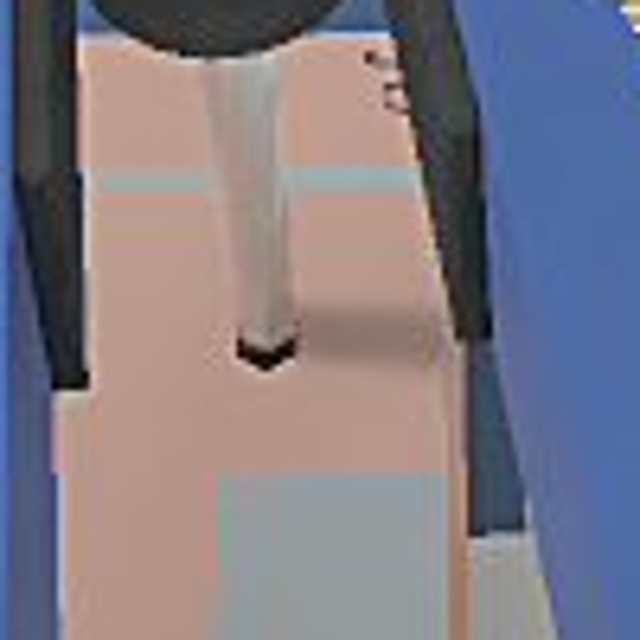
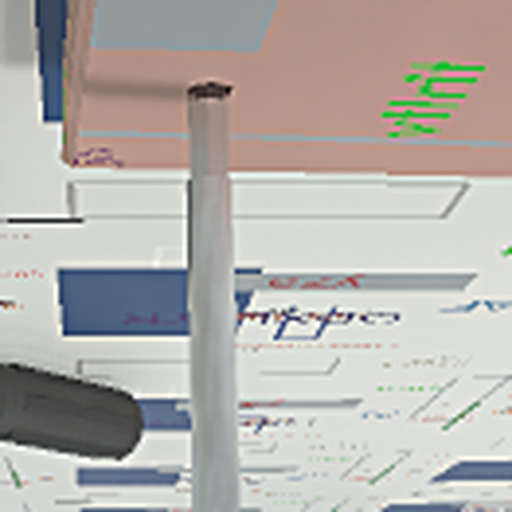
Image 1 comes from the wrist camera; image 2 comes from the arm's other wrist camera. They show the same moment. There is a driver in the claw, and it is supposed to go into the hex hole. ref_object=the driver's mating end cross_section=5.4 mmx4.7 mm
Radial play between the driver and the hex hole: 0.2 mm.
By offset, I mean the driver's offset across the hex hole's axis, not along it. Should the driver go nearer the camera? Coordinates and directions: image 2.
Yes
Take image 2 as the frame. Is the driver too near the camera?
No
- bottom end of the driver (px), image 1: (267, 324)
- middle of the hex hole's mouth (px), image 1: (266, 340)
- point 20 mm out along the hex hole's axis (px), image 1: (252, 229)
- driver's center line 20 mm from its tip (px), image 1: (253, 210)
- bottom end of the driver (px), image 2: (208, 102)
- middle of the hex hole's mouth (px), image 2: (209, 91)
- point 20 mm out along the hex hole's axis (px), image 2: (212, 254)
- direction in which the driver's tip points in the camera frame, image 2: [-0.03, -0.97, 0.25]
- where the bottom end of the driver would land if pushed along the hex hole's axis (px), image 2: (207, 94)
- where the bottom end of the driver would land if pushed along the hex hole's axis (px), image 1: (267, 329)
